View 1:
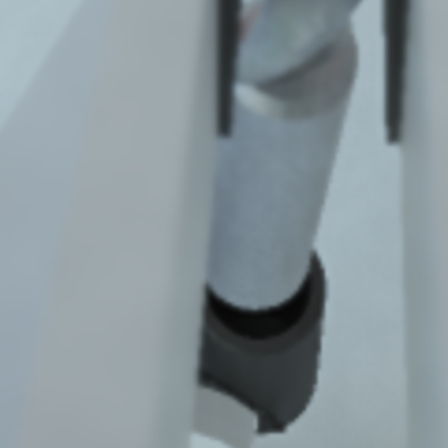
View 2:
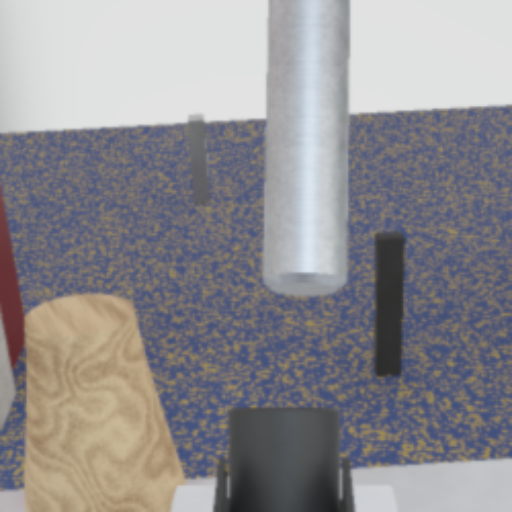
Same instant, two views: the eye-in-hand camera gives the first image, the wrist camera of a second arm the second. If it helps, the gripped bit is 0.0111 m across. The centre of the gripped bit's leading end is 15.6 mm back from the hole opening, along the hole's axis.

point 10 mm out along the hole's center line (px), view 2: x=284, y=332
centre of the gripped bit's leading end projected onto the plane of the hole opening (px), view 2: x=304, y=408
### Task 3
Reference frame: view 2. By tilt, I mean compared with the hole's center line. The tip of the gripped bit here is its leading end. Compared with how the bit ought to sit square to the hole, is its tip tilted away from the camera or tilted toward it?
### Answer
Toward it
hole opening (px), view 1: x=258, y=284
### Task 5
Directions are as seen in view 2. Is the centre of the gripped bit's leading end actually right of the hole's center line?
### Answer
yes
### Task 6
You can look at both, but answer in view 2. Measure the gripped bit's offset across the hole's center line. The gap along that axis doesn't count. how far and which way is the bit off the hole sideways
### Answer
3 mm right
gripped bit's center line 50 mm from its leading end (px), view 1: x=292, y=30
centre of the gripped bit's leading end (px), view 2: x=304, y=289
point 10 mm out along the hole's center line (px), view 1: x=259, y=249
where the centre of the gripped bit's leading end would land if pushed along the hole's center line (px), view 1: x=252, y=309
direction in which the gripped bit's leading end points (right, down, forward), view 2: [-0.02, 1.00, -0.07]
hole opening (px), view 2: x=284, y=408
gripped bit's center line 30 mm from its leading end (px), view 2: x=308, y=67
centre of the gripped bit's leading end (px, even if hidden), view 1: x=253, y=255
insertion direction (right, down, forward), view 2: [0.00, 1.00, -0.01]
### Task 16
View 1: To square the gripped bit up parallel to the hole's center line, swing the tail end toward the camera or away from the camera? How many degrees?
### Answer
away, 1°
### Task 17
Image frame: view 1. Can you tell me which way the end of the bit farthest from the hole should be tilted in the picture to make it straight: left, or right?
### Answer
Left
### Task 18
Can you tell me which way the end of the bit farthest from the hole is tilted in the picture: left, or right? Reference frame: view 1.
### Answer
Right
